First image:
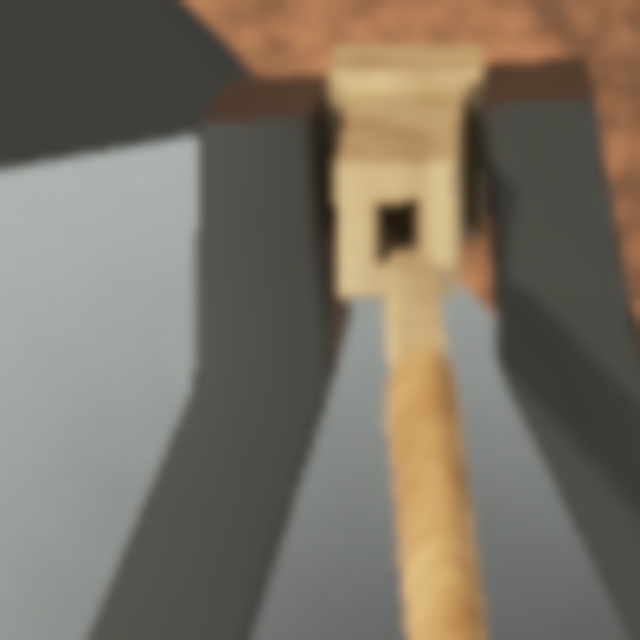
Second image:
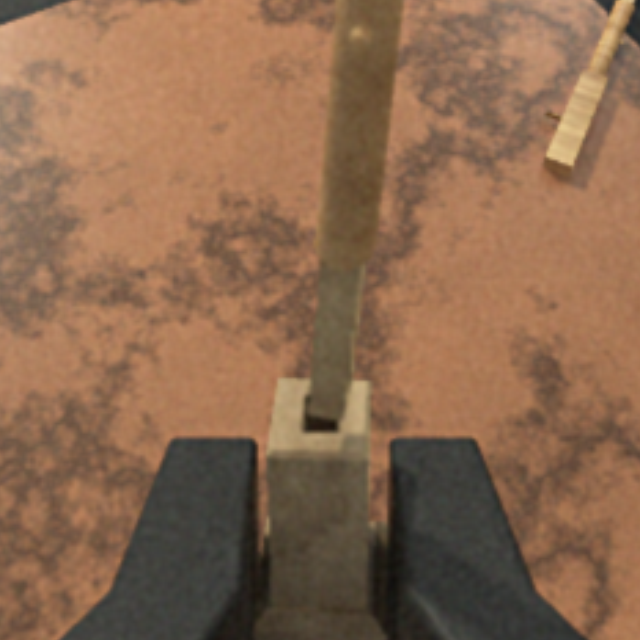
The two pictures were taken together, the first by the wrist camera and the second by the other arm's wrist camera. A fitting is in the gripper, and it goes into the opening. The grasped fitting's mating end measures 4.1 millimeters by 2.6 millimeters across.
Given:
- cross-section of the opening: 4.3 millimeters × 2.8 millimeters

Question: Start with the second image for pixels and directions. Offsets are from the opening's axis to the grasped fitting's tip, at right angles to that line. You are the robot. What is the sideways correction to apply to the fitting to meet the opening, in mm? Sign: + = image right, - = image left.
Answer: -1 mm
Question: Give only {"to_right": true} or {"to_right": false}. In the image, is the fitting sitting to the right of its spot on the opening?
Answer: {"to_right": true}
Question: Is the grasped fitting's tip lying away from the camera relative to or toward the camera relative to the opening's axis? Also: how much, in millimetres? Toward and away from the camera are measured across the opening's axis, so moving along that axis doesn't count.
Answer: toward, 2 mm
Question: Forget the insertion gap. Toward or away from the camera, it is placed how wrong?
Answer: Too much toward the camera
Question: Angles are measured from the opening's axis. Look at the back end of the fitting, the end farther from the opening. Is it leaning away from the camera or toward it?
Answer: Toward it
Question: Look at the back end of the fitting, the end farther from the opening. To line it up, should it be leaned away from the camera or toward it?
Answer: Away
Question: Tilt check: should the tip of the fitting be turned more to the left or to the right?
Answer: right
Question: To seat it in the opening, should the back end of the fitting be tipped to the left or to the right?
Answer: left
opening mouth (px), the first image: (397, 232)
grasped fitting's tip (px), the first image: (408, 282)
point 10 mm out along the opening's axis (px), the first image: (390, 287)
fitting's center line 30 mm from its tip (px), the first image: (436, 538)
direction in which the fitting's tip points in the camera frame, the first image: [-0.07, -0.45, 0.89]
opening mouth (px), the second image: (321, 413)
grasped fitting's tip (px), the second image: (330, 398)
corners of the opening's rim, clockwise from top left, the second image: (304, 394), (341, 395), (338, 433), (300, 432)
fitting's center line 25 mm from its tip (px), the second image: (360, 102)
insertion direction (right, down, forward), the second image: [0.01, 0.89, 0.46]
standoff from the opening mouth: 3 mm
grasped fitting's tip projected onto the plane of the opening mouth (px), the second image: (330, 433)
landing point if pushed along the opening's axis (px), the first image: (410, 264)
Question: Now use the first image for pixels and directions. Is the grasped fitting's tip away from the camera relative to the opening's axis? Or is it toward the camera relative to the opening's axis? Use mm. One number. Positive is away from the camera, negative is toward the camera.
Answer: 2
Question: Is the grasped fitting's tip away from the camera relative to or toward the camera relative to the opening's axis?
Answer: away
